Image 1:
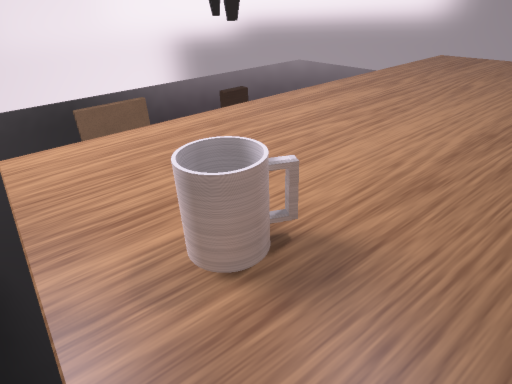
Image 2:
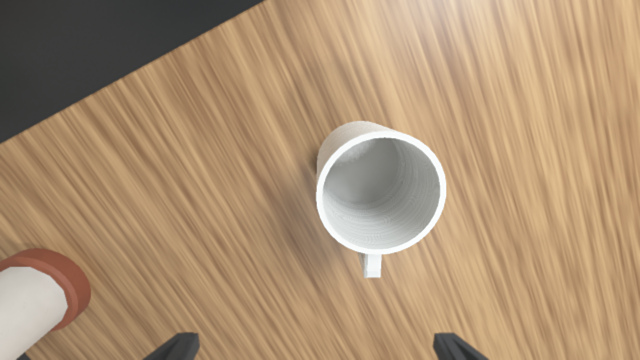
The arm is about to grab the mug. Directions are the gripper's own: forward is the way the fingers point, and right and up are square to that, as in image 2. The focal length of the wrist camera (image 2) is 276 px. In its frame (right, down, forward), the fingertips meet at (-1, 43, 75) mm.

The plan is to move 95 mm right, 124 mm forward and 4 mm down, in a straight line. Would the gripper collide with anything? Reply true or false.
false
